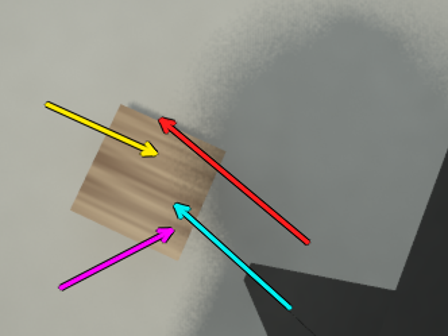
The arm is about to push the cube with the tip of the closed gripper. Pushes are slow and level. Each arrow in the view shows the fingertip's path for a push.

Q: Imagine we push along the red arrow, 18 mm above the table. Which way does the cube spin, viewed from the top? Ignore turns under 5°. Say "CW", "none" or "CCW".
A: CCW
